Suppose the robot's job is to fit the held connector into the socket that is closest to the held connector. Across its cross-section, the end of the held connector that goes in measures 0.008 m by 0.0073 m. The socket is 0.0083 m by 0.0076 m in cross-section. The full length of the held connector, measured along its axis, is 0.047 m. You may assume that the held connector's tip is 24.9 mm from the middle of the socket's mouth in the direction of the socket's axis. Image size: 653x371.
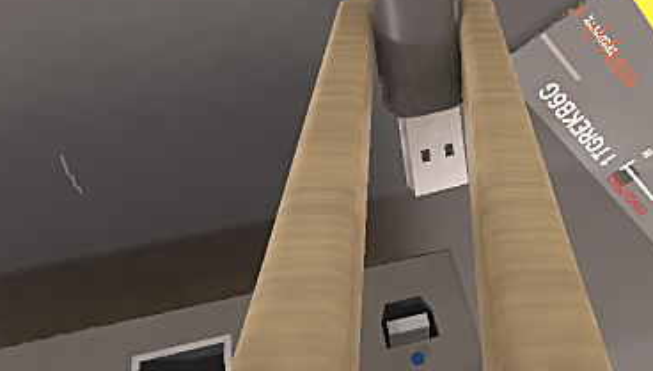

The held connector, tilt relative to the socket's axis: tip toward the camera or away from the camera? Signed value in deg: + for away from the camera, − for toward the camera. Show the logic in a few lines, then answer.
If it were straight, the held connector would be seen about 42° from end-on
It's seen about 66° from end-on
Its rear end leans 66 - 42 = 24° away from the camera, so its tip points toward the camera
Answer: -24

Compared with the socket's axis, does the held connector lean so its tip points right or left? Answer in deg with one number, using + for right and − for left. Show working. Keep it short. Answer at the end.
Tip at (434, 181)
20 mm back along its center line: (417, 50)
If it were straight, that would be at (435, 77)
The difference has a component of 16.8 px left
At about 7.19 px/mm, that's 16.8 / 7.19 = 2.3 mm
Its rear end leans asin(2.3 / 20) = 7° that way, so its tip points right
Answer: 7

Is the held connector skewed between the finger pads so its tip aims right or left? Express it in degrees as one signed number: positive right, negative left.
7

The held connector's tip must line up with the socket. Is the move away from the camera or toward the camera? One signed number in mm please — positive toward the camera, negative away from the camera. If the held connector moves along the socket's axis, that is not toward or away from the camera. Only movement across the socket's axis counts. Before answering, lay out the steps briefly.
Tip at (434, 181), socket at (407, 320)
Gap along the axis ≈ 24.9 mm
Pushed straight in, it lands at (434, 287)
Its miss has a component of 32.6 px away from the camera
Scale that way ≈ 5.62 px/mm
Offset = 32.6 / 5.62 = 5.8 mm
Answer: 5.8

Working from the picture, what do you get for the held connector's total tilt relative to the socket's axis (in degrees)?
25 deg
